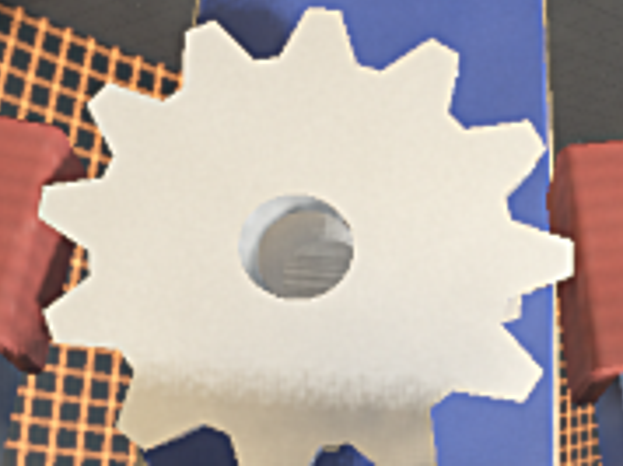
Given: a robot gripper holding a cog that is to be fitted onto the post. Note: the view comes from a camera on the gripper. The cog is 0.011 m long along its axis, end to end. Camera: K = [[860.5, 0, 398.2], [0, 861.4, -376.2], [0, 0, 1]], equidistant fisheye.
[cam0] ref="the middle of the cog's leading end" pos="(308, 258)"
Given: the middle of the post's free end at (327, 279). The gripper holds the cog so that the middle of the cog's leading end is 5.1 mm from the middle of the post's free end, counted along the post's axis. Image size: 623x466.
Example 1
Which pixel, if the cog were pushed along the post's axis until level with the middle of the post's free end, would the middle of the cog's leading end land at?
(313, 262)

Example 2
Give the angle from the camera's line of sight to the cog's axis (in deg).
8 degrees

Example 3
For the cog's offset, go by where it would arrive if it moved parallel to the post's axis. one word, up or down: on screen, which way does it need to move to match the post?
down

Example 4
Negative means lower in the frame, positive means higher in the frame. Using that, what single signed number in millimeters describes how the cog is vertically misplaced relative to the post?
+1.9 mm

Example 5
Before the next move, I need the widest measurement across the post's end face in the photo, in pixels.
89 px

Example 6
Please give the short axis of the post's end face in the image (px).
80 px

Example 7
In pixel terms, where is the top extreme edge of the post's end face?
(328, 239)

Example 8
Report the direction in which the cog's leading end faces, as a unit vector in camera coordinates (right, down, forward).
[0.01, 0.74, 0.67]

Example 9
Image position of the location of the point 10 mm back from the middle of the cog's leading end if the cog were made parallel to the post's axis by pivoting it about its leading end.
(297, 248)

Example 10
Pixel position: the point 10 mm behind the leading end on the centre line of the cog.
(296, 247)
